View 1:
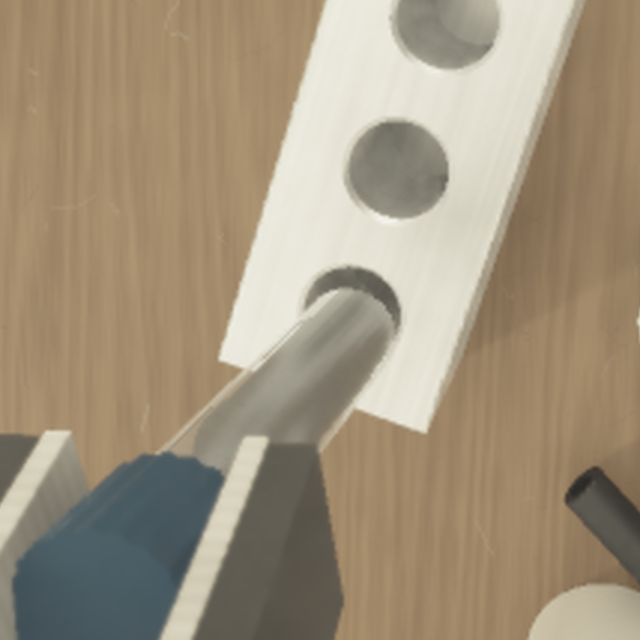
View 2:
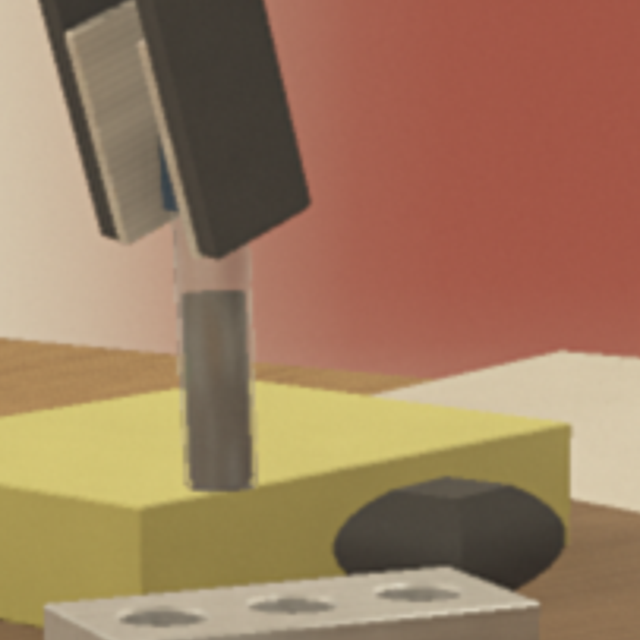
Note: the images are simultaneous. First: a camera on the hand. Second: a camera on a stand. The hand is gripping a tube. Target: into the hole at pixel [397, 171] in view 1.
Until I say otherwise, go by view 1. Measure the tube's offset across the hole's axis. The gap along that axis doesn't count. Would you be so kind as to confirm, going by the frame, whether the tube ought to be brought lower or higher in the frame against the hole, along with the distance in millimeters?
Higher, 15.7 mm

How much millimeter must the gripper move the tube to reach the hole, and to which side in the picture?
0.7 mm to the right

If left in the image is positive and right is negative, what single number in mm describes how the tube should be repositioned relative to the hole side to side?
-0.7 mm

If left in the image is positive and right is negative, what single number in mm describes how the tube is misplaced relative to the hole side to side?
+0.7 mm

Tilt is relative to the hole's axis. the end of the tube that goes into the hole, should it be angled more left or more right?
left

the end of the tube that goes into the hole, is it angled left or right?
right
